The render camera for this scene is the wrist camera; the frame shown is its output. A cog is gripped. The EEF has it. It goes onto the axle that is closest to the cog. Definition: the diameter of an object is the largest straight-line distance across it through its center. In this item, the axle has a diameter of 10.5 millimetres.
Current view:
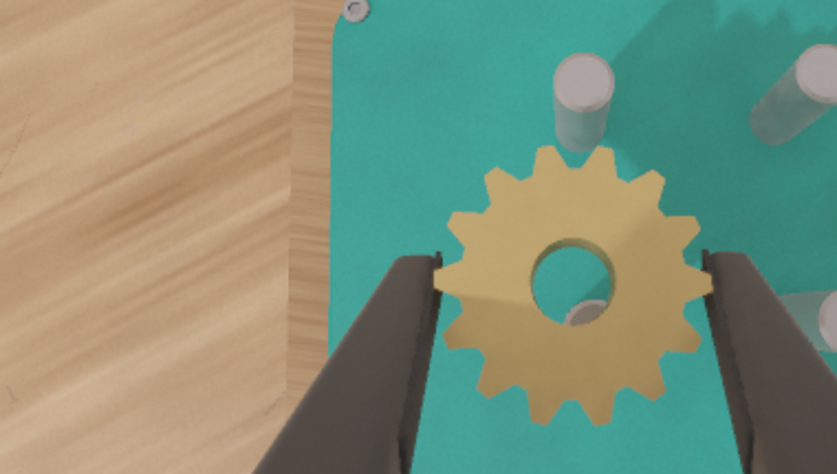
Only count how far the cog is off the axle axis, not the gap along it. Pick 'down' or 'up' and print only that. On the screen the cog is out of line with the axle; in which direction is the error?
up

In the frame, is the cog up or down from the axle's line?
It's up from the line in the frame.

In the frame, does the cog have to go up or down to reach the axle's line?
It has to go down in the frame.

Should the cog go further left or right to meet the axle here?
right

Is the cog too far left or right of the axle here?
left

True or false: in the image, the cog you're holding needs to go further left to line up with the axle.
False
